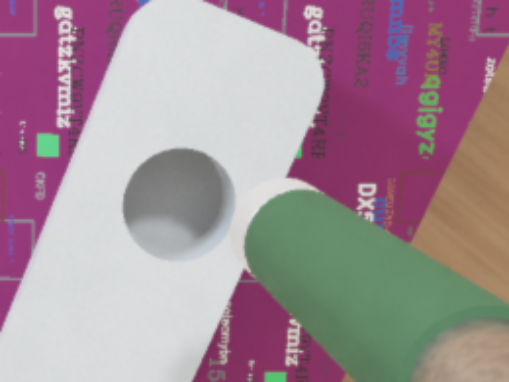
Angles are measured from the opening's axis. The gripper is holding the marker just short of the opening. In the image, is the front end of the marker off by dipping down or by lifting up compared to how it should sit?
up
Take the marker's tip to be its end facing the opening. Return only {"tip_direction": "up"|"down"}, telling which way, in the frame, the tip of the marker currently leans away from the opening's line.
{"tip_direction": "up"}
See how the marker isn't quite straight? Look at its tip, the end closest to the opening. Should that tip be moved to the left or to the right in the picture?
Right
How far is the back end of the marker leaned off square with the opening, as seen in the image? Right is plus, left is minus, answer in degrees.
4°
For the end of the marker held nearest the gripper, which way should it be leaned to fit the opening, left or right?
left
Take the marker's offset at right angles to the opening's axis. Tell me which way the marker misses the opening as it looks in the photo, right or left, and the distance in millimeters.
Right, 13.2 millimeters
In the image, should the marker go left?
Yes
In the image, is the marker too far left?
No
